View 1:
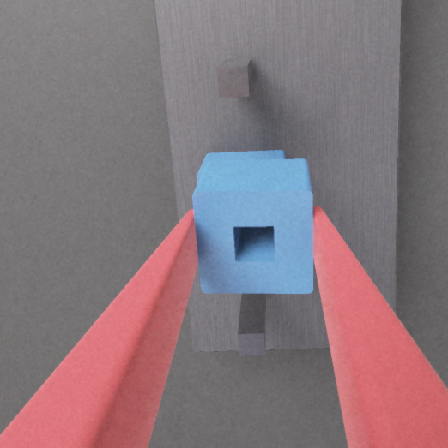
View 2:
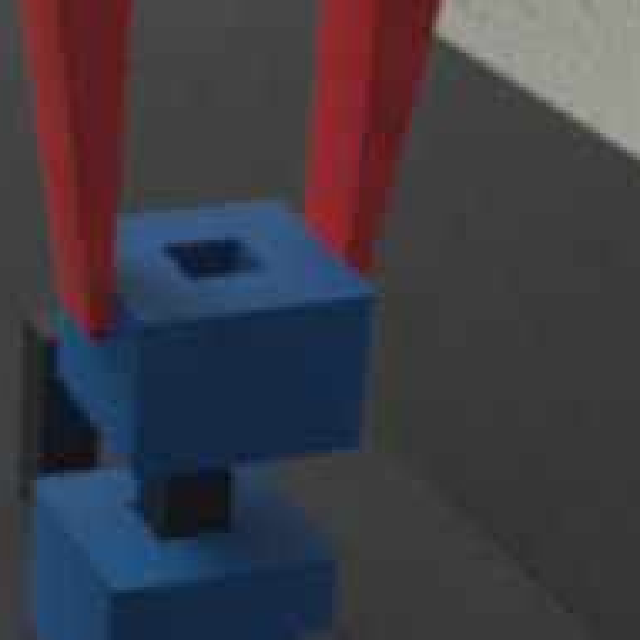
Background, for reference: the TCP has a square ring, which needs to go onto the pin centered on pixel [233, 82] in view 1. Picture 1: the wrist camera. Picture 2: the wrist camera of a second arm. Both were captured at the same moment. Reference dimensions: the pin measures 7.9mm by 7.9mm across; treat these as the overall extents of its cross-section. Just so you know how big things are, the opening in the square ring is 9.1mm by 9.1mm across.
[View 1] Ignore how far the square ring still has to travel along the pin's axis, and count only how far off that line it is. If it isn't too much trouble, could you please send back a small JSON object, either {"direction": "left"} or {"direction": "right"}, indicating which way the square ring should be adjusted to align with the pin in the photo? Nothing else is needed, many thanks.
{"direction": "left"}
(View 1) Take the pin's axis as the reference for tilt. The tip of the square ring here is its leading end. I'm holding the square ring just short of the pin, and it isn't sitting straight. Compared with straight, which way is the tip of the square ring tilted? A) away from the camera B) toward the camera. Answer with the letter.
B
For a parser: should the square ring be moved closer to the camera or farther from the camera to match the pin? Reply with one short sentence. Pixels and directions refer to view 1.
It should be moved closer to the camera.
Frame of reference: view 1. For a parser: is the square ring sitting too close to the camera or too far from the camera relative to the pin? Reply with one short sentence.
It is too far from the camera.
